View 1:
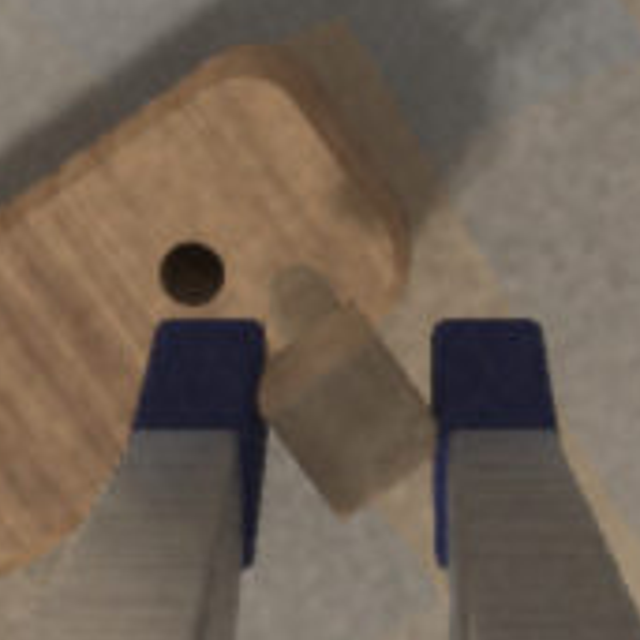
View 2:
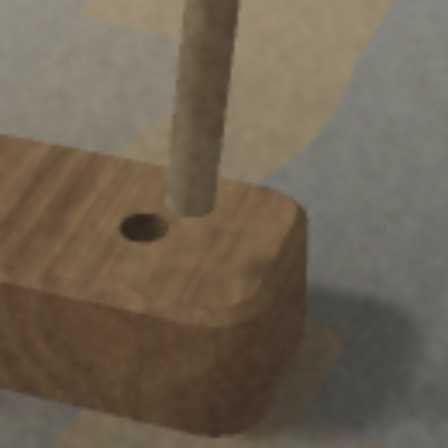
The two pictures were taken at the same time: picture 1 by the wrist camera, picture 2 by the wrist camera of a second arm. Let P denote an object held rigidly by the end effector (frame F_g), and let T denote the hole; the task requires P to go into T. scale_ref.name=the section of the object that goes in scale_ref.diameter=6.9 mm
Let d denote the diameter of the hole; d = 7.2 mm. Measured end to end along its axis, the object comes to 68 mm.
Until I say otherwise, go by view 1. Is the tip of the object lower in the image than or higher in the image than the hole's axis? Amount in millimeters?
lower, 0.2 mm
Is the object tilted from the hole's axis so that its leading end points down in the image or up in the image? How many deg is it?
down, 3 deg
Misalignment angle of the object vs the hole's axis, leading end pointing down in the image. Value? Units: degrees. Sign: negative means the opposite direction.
3
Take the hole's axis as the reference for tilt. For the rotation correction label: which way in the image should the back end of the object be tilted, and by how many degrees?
Left, 6°
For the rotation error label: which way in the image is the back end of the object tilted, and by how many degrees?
Right, 6°
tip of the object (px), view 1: [299, 297]
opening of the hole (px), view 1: [192, 274]
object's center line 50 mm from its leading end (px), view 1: [338, 385]
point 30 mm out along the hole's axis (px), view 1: [164, 332]
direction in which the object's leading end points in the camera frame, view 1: [-0.10, -0.10, 0.99]
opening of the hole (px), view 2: [144, 227]
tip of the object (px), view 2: [189, 201]
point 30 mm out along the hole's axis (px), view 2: [137, 48]
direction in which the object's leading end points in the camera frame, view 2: [-0.09, 0.73, 0.68]
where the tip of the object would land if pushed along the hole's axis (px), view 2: [190, 270]
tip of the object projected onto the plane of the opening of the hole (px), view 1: [303, 276]
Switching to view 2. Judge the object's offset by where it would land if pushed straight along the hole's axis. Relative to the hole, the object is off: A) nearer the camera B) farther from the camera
A
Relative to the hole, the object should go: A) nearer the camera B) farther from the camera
B
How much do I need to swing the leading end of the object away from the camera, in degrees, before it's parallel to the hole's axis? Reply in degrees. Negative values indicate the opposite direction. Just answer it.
-3
